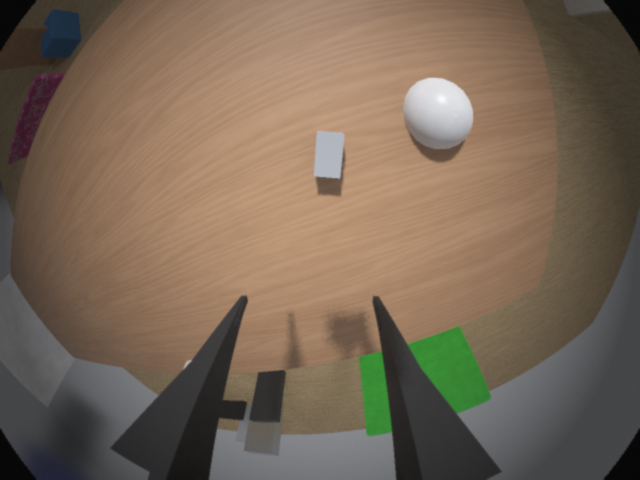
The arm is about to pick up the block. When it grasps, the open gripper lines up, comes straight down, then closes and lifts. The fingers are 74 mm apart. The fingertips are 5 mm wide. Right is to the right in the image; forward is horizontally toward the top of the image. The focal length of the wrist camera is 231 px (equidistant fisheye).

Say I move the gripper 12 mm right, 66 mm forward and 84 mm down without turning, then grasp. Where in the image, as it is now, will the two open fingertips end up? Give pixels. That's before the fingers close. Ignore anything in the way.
(281, 159) and (375, 158)

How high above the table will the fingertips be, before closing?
15 mm

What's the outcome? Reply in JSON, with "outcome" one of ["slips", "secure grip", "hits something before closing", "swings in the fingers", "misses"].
{"outcome": "secure grip"}

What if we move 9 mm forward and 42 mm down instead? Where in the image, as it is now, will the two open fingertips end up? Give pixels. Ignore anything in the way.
(261, 248) and (364, 247)

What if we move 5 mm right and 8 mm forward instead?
(252, 288) and (382, 288)

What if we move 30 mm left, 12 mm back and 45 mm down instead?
(230, 268) and (321, 269)

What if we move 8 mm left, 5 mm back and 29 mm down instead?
(249, 274) and (353, 275)
